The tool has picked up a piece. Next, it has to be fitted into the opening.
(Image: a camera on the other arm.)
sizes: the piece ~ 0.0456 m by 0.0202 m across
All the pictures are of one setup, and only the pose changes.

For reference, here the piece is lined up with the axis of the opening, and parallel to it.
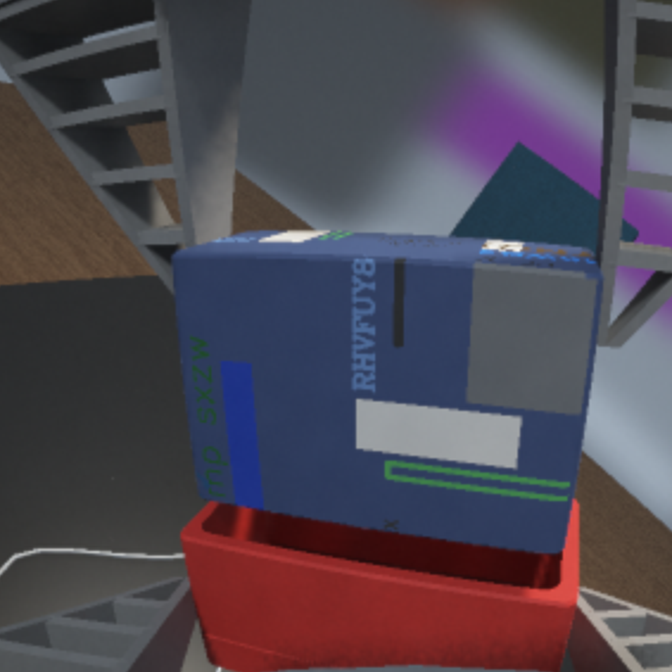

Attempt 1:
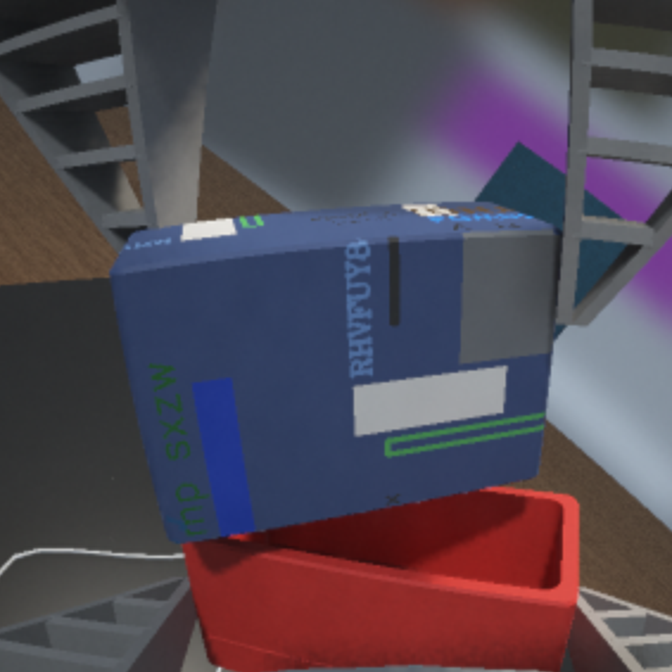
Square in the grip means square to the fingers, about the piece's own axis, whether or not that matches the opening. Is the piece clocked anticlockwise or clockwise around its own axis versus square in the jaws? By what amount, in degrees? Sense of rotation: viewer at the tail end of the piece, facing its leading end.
32 deg anticlockwise
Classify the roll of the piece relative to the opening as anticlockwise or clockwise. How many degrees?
32 deg anticlockwise
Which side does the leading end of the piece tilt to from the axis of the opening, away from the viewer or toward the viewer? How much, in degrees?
5 deg away
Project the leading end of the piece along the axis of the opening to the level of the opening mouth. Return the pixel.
(347, 515)

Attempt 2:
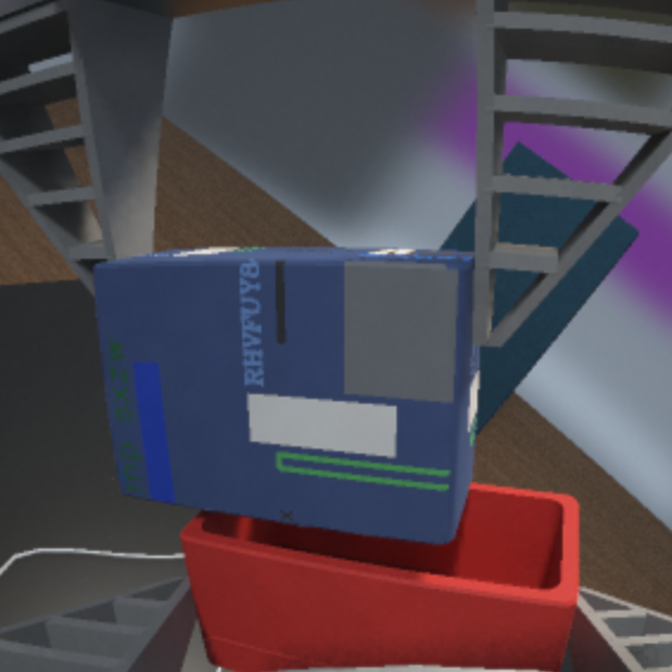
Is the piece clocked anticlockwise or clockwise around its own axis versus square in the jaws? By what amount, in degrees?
0 deg
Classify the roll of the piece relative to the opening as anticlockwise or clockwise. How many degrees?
1 deg anticlockwise
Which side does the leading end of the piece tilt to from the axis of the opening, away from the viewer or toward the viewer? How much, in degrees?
4 deg toward
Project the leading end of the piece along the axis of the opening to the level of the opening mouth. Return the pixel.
(296, 505)

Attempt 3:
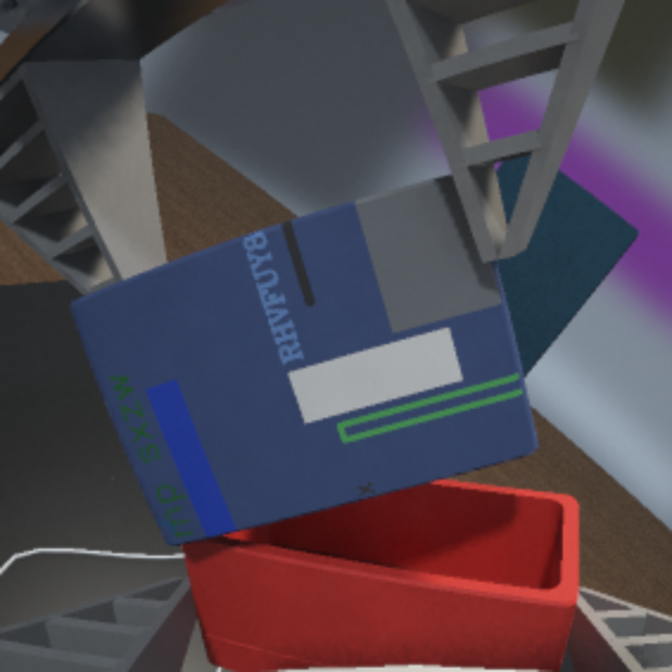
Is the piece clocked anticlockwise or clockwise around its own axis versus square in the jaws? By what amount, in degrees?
27 deg anticlockwise
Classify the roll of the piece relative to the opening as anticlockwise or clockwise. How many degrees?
16 deg anticlockwise
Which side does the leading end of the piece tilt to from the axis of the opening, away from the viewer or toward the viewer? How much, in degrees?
6 deg toward
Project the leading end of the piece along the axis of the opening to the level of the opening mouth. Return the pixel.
(349, 519)

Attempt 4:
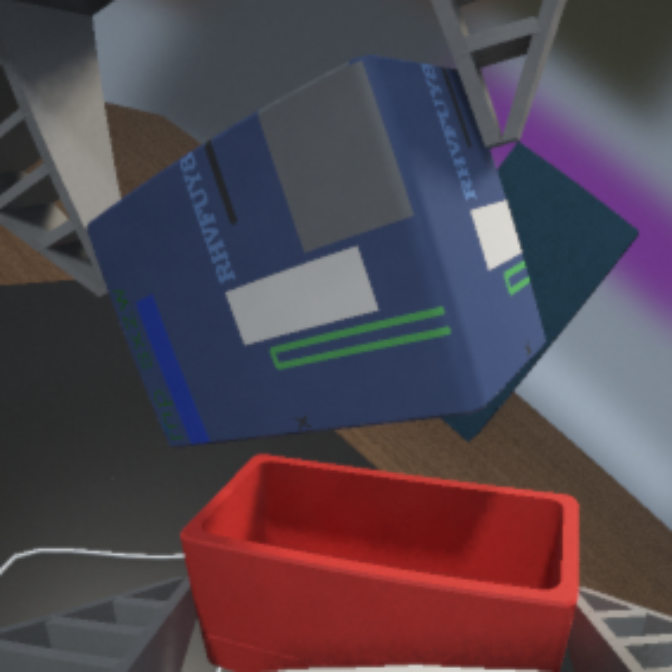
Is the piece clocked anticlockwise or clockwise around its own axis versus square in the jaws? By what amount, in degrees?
16 deg clockwise
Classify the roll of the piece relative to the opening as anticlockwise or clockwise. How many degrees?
16 deg clockwise
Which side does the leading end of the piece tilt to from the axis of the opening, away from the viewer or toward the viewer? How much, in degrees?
7 deg toward
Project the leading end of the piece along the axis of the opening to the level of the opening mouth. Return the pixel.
(343, 526)

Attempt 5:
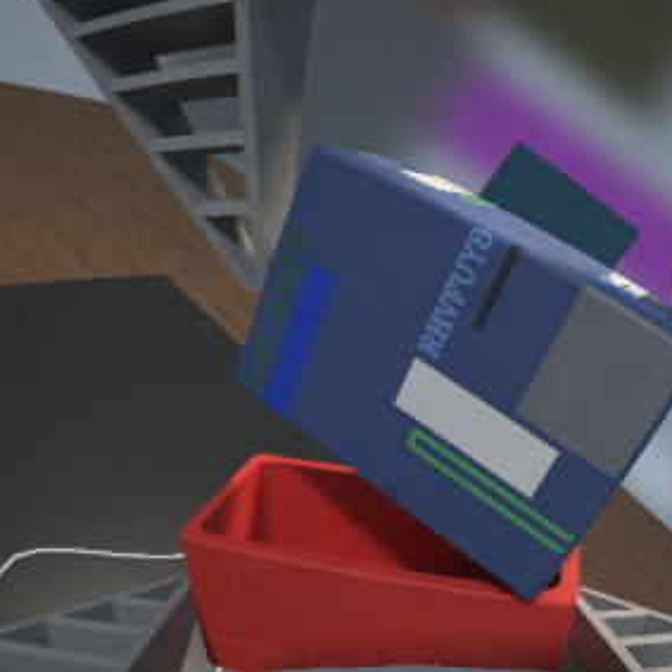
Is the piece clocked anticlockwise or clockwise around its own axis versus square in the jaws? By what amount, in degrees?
18 deg clockwise
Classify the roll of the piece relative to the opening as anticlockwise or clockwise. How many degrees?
17 deg clockwise
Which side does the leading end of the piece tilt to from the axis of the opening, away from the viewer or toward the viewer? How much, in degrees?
6 deg away
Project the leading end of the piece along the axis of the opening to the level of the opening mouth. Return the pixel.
(407, 517)

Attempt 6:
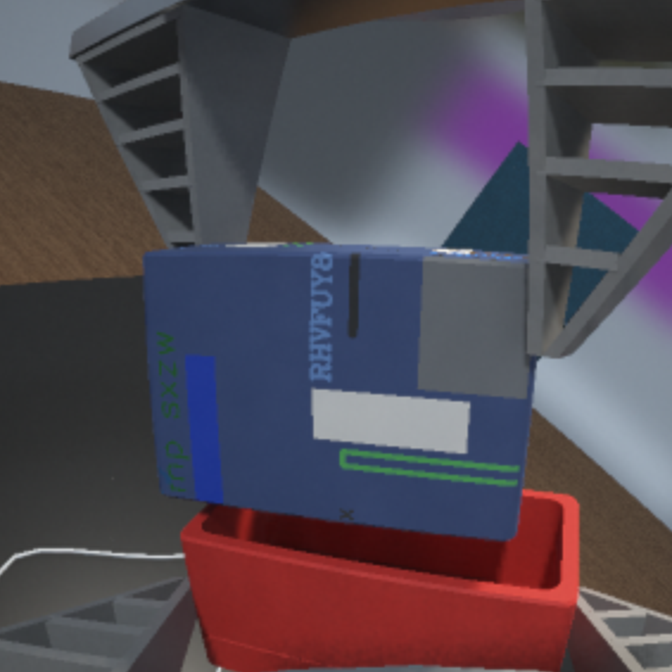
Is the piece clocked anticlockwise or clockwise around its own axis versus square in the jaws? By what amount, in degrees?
24 deg anticlockwise
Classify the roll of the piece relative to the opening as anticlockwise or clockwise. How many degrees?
3 deg anticlockwise
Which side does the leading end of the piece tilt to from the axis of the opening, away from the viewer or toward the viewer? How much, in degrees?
5 deg toward
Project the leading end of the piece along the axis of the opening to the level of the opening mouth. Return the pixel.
(344, 509)

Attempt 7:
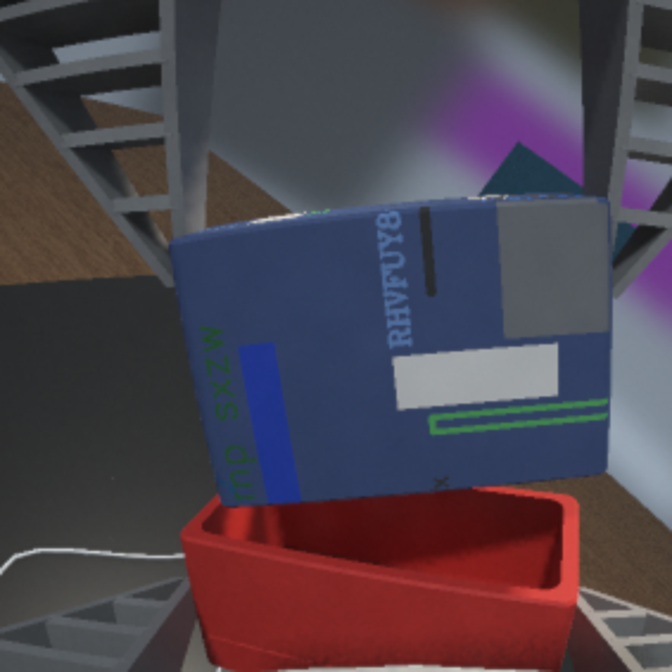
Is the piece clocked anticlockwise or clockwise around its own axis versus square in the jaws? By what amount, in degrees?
0 deg
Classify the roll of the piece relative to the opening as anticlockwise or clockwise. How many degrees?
15 deg anticlockwise
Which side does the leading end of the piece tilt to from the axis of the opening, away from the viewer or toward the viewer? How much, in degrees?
2 deg toward
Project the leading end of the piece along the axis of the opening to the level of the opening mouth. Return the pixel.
(409, 515)
